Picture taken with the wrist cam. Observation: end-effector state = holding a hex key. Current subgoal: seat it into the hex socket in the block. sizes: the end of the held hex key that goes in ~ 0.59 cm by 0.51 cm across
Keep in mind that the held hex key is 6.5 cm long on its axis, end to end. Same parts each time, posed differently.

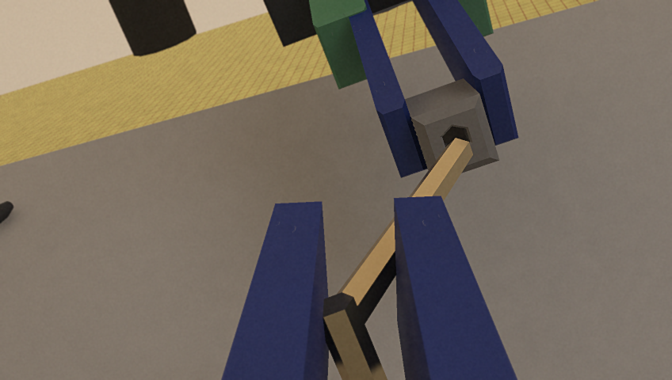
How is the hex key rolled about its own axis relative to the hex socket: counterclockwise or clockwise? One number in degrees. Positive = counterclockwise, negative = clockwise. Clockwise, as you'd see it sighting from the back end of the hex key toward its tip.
0.5
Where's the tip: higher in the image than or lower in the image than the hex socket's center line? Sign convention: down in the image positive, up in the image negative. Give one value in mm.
-0.6
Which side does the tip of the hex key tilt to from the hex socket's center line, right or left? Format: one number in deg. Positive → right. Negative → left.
23.6
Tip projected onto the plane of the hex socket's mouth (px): (452, 137)
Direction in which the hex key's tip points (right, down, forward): [0.41, -0.43, 0.80]

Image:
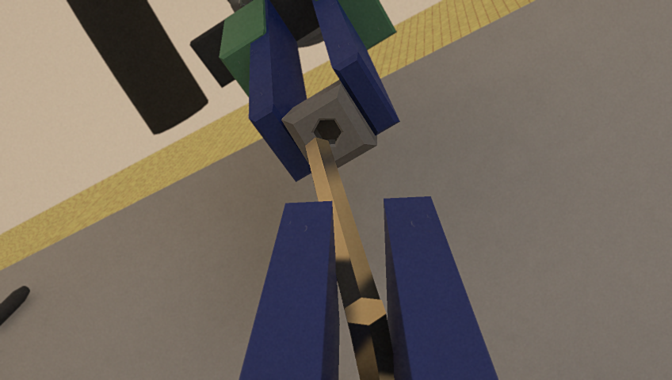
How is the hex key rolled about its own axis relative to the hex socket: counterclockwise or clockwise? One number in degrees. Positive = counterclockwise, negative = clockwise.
-20.5
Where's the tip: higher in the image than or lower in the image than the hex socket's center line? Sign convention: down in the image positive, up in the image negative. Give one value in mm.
2.0
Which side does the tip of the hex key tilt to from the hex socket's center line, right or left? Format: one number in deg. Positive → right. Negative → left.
-11.1
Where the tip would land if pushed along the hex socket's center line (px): (321, 141)
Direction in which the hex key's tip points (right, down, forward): [-0.13, -0.45, 0.88]

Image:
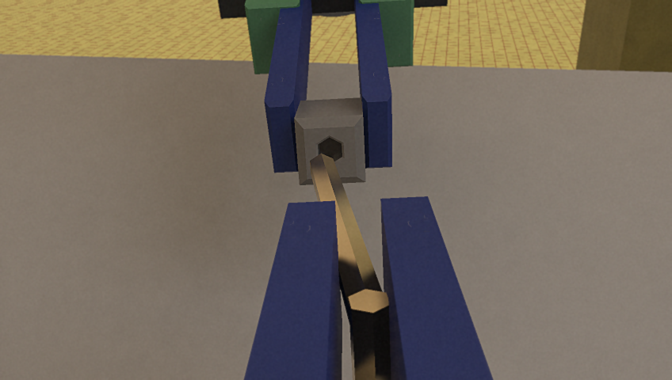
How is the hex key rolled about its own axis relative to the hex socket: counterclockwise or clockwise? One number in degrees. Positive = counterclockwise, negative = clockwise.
0.0
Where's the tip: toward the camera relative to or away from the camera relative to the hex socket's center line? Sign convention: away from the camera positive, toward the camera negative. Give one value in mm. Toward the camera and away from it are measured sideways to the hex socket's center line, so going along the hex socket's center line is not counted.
0.4
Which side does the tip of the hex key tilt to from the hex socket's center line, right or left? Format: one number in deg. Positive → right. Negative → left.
-8.3
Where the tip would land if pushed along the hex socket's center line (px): (323, 152)
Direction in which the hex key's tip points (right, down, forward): [-0.12, -0.37, 0.92]
